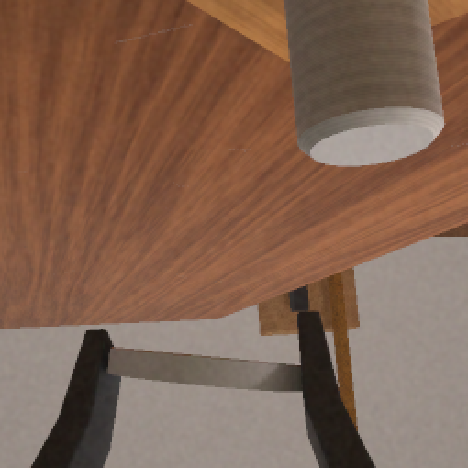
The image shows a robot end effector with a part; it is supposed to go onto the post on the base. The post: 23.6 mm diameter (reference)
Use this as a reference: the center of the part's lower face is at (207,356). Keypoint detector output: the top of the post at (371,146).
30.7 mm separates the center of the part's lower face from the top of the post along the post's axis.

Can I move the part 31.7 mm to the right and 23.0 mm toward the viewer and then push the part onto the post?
No. Swing the part's tail end 10° to the right, pivoting on its leading end. Then make that move, and guide it straight on.
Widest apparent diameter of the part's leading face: 194 px
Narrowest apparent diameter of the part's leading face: 2 px
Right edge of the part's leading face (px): (304,365)
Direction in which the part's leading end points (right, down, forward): [0.09, -0.98, 0.16]
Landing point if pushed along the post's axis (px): (197,200)
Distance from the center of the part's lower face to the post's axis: 39.1 mm
